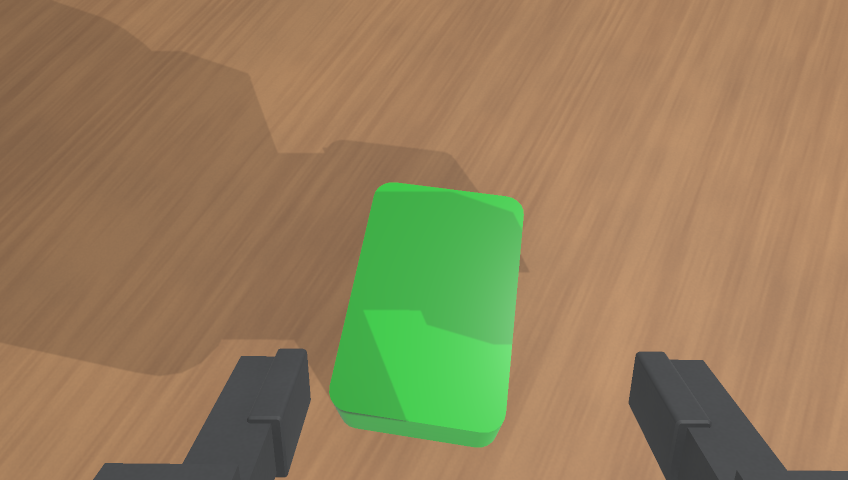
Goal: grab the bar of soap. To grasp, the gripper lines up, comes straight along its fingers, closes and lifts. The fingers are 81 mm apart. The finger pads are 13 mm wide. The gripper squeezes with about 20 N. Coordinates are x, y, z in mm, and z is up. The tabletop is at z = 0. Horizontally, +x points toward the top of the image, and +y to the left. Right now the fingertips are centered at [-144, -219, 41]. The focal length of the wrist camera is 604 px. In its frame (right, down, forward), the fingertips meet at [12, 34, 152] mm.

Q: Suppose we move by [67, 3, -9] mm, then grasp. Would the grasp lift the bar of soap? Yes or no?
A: No

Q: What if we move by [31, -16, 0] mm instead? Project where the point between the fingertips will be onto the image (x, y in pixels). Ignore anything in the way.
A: [524, 266]

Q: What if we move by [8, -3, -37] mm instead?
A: [471, 384]

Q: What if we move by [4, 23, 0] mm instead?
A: [379, 360]
